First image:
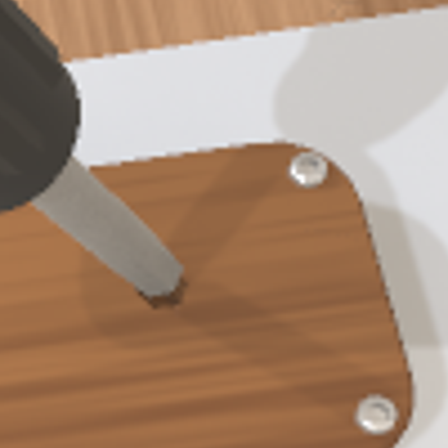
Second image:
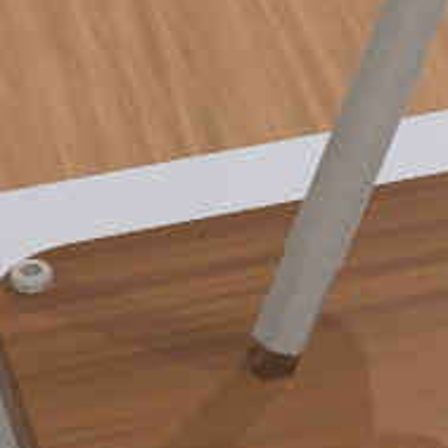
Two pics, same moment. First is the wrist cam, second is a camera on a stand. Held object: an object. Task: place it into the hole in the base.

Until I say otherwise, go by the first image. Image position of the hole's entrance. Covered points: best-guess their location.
[161, 286]

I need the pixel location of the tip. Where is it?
[159, 274]

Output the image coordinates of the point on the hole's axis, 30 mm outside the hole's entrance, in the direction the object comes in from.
[205, 138]

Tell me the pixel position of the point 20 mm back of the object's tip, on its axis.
[107, 228]

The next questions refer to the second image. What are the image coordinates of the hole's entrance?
[270, 361]

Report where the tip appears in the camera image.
[277, 344]

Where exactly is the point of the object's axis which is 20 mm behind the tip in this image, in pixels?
[348, 168]

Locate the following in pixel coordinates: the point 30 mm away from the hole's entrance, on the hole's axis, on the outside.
[263, 121]

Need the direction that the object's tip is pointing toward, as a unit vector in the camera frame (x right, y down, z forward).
[-0.37, 0.89, 0.28]

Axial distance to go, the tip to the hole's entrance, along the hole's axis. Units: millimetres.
2.4 mm

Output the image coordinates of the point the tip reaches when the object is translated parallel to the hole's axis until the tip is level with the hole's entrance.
[277, 362]

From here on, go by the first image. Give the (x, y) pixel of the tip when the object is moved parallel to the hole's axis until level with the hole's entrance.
[156, 284]

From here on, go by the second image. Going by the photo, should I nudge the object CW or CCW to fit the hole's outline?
Nudge it 5.8° CCW.

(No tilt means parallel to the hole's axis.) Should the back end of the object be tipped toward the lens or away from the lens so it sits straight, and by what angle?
Toward the lens, 17.2°

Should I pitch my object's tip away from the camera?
Yes.

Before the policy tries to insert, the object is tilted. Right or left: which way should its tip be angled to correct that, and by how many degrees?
Right, 22.1 degrees

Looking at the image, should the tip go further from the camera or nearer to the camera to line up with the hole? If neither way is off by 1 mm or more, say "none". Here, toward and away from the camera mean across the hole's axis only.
none
